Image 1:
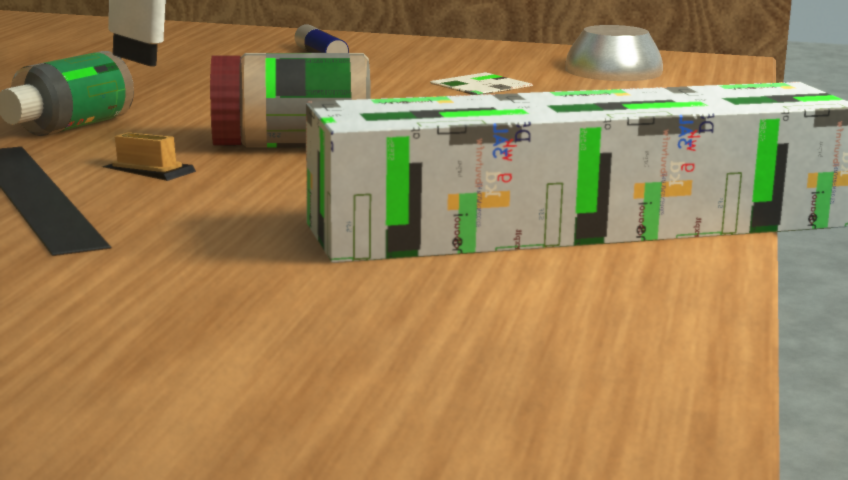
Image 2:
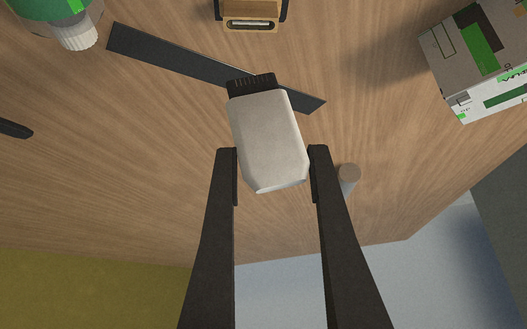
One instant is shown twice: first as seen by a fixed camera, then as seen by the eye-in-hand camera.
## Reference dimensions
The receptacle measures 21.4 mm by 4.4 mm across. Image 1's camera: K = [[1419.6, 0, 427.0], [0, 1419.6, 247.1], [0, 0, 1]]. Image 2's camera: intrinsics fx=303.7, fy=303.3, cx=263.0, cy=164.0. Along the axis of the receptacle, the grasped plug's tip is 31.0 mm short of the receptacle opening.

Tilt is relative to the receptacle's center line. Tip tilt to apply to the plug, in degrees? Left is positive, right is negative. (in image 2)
-12°
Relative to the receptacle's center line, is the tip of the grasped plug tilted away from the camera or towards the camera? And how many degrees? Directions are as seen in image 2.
towards, 1°
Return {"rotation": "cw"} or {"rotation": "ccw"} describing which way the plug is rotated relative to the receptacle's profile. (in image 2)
{"rotation": "ccw"}
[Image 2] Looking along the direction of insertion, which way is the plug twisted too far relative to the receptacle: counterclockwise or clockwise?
counterclockwise
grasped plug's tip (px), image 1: [134, 60]
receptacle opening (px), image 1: [143, 136]
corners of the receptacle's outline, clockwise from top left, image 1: [120, 135], [128, 133], [167, 137], [159, 139]
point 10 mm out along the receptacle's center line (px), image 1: [141, 112]
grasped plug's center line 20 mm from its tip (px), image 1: [136, 10]
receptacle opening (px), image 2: [250, 25]
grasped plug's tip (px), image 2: [250, 79]
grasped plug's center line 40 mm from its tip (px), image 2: [275, 165]
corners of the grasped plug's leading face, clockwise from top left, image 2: [225, 80], [274, 71], [274, 77], [226, 86]
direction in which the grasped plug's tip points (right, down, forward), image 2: [-0.24, -0.90, 0.37]
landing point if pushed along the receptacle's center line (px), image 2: [248, 24]
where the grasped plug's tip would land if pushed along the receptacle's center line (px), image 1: [142, 136]
